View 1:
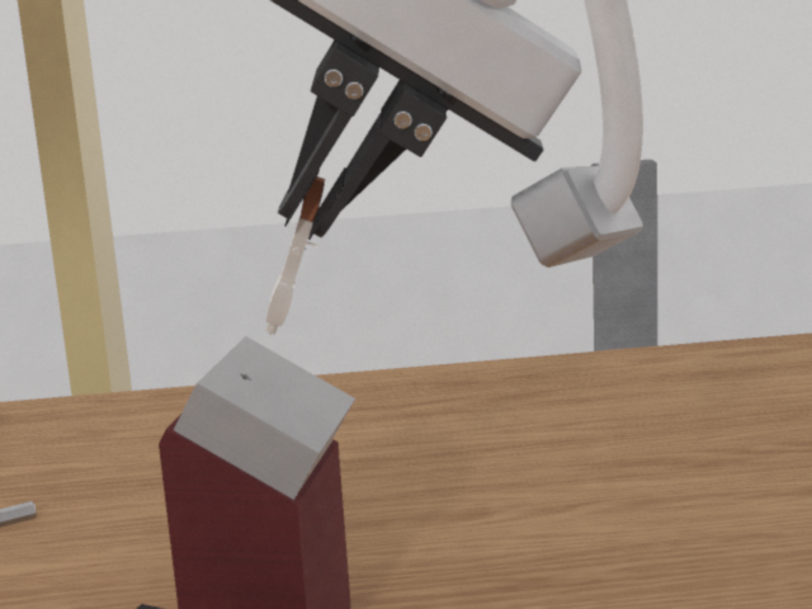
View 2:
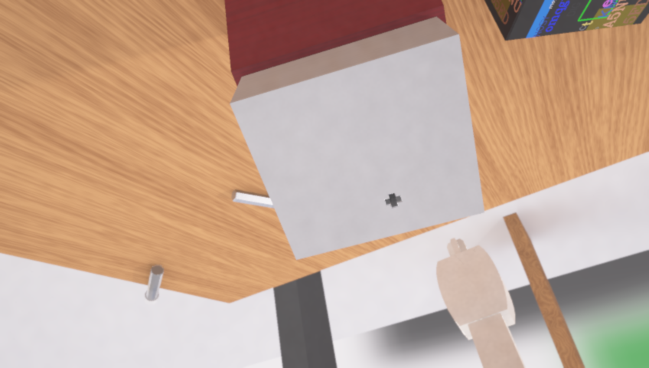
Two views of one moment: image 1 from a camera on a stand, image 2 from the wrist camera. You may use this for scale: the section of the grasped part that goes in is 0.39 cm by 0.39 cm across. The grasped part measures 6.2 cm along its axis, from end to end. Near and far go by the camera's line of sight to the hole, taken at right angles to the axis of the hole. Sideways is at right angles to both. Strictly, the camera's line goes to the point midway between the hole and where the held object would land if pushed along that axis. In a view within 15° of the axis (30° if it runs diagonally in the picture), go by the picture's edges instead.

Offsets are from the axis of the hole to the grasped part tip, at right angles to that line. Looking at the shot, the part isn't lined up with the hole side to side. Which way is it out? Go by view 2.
Right

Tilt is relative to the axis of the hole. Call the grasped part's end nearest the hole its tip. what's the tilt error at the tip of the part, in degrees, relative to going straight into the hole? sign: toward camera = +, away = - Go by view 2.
+9°

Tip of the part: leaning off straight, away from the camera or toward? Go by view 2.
Toward

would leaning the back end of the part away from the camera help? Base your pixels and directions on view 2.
no

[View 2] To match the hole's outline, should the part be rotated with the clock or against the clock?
with

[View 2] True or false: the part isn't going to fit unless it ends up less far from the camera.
False
